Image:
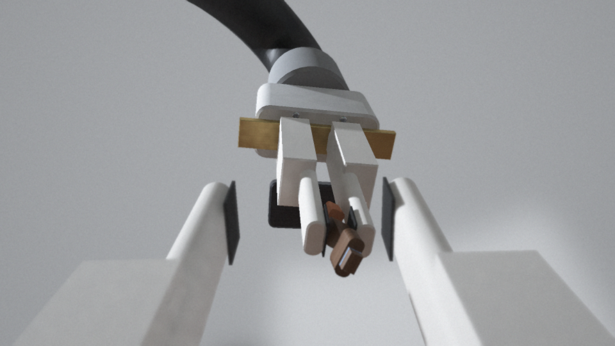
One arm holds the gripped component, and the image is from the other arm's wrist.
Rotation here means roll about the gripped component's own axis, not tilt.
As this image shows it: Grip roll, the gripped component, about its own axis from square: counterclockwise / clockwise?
Clockwise

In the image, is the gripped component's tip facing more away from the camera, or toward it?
Toward
